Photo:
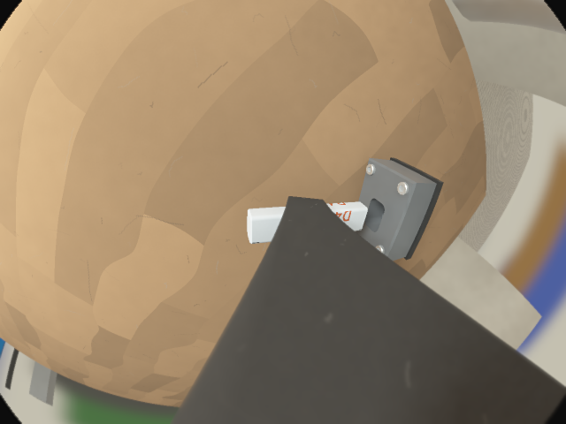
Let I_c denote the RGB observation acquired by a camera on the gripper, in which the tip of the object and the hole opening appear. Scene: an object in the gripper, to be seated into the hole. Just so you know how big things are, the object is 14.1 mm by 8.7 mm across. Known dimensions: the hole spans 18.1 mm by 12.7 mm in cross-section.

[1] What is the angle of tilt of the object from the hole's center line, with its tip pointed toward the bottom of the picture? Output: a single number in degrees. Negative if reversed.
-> 0
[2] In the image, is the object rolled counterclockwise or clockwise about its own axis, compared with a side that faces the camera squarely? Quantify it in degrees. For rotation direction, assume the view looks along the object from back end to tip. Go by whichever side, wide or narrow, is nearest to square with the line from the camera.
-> 34° clockwise
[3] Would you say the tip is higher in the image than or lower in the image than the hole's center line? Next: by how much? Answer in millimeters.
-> 0.5 mm higher
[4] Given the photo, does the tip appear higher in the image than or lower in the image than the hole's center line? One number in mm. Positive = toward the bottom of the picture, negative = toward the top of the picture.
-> -0.5
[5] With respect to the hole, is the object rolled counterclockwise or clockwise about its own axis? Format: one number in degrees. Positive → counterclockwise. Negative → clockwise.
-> 0
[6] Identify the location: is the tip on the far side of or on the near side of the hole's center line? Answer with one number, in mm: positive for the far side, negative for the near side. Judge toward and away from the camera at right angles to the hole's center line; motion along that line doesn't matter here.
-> -0.7
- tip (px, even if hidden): (360, 215)
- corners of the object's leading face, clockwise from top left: (359, 202), (368, 208), (361, 229), (354, 222)
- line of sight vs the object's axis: 51°
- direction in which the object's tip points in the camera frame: [0.95, -0.07, 0.30]
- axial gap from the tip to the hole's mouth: 10.6 mm
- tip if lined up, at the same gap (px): (360, 216)
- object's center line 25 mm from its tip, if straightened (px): (320, 219)
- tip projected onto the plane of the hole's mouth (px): (375, 214)
